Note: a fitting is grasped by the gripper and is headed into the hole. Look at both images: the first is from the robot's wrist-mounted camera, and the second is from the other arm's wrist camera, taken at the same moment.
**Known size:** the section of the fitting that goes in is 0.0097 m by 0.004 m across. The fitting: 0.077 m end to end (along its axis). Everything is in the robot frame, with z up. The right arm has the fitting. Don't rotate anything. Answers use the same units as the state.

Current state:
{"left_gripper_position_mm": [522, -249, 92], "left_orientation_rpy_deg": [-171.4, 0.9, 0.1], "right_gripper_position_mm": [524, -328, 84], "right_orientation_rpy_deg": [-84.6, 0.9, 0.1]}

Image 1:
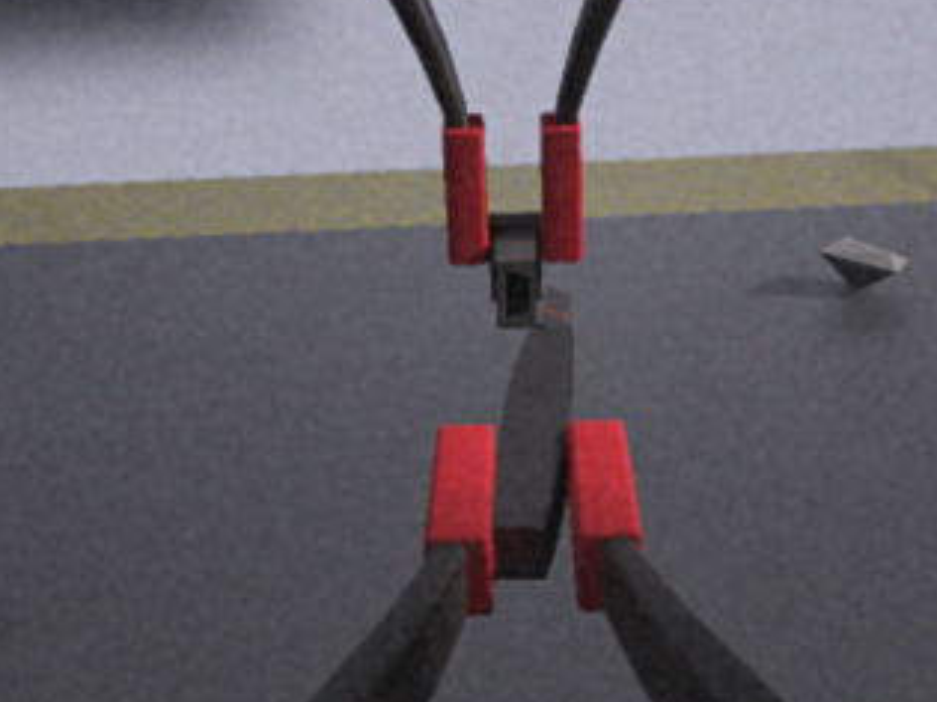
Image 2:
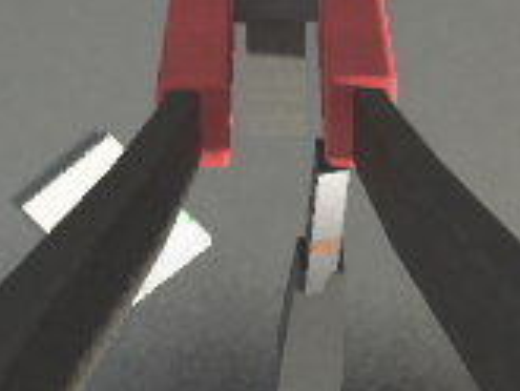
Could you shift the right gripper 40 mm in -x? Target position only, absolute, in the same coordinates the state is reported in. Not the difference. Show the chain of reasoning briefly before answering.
Now at [524, -328, 84]
Move by [-40, 0, 0]
x: 524 - 40 = 484
y: -328 + 0 = -328
z: 84 + 0 = 84
Answer: [484, -328, 84]
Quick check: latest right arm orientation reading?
[-84.6, 0.9, 0.1]
